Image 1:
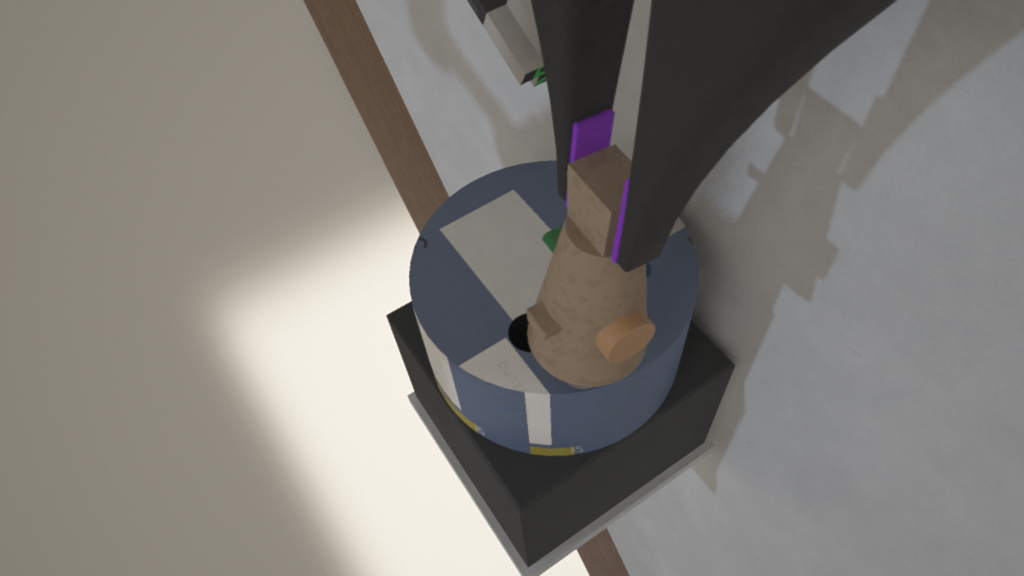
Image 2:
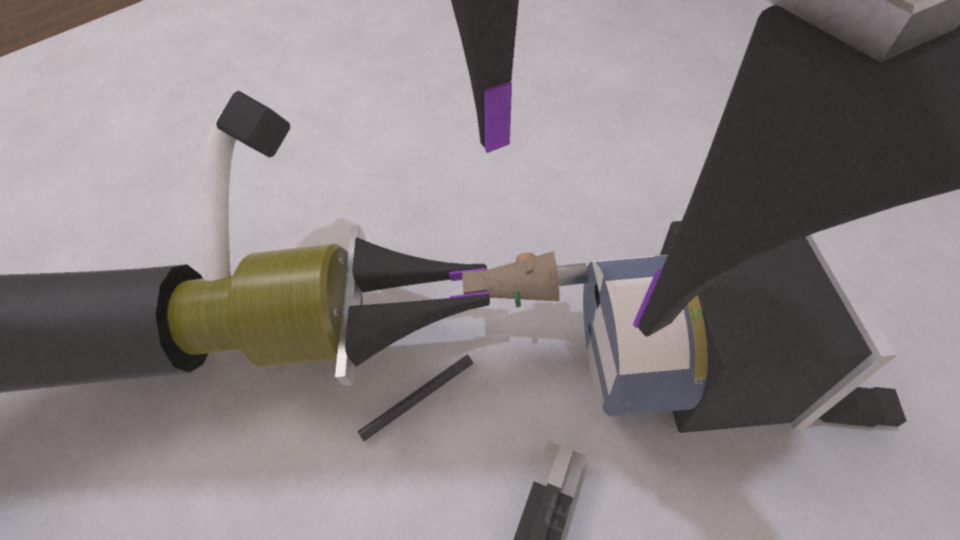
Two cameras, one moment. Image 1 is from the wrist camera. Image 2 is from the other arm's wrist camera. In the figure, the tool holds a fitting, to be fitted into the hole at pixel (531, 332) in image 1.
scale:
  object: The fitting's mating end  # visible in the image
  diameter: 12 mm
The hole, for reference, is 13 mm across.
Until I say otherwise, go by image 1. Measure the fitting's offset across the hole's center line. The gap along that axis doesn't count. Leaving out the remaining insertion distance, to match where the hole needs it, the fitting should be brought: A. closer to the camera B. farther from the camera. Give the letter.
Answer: B
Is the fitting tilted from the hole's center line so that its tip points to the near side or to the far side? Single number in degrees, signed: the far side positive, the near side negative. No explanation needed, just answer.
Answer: -1
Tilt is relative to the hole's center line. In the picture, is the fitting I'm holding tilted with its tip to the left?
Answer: Yes
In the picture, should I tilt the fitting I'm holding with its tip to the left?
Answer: No
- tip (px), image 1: [581, 369]
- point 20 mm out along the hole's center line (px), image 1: [528, 291]
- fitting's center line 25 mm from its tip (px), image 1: [590, 316]
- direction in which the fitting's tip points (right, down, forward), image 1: [0.00, 0.59, 0.81]
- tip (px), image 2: [586, 272]
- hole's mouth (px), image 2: [597, 295]
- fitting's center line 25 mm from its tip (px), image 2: [543, 277]
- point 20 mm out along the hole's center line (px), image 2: [560, 298]
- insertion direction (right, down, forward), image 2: [1.00, -0.09, 0.01]
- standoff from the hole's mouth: 2.0 mm
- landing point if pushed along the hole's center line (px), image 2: [590, 272]
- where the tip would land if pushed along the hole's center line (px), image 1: [581, 373]
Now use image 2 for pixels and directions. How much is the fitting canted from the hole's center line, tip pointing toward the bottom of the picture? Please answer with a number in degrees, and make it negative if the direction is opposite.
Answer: -1
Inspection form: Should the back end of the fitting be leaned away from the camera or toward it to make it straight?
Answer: The back end should be leaned 4° toward the camera.
